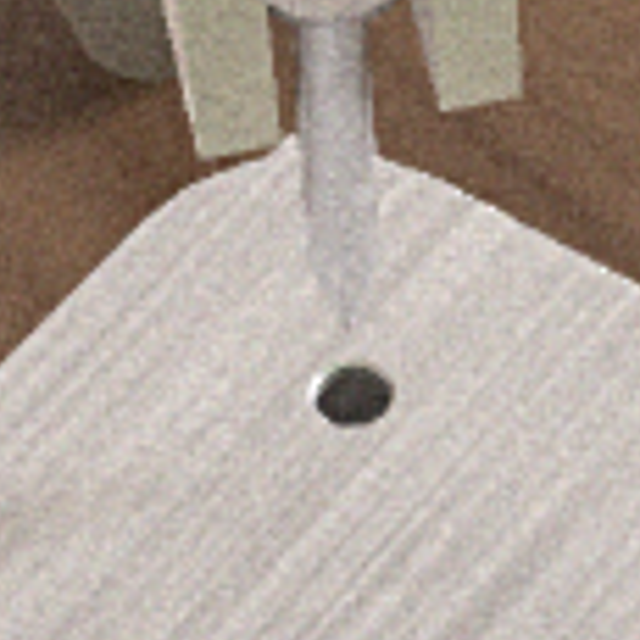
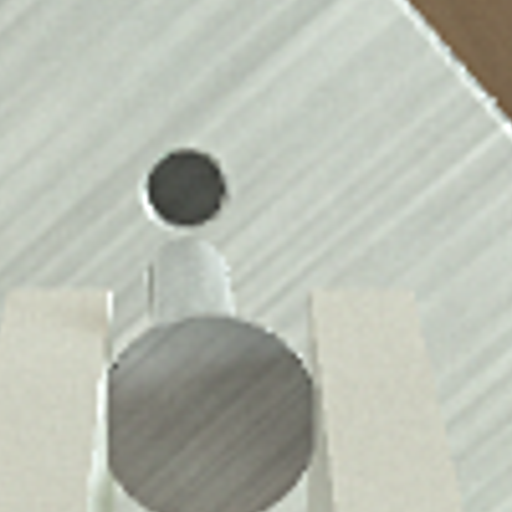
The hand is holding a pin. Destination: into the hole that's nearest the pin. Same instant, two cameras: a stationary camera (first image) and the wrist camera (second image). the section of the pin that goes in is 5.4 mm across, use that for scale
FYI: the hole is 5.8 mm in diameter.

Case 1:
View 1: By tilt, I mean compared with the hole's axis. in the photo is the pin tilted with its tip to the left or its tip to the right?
left

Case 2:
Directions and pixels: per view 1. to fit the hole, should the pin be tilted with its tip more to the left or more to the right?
right

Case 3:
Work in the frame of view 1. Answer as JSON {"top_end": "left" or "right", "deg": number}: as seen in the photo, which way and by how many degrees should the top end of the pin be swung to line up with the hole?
{"top_end": "left", "deg": 3}

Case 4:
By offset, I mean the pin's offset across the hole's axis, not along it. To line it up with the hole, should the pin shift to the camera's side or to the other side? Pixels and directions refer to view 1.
the other side

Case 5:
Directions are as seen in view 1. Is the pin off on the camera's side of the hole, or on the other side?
the camera's side

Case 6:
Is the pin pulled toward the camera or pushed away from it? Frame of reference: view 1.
pulled
